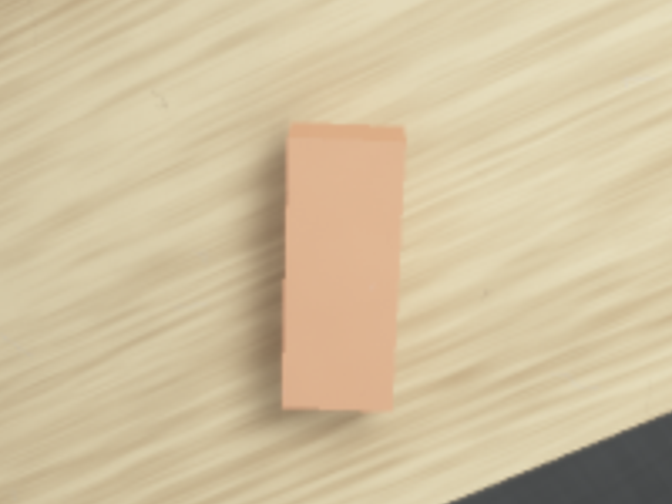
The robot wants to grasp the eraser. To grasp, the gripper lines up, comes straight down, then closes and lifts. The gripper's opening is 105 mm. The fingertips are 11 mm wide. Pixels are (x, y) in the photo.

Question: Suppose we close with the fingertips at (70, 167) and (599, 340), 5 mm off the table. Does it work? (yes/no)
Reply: yes
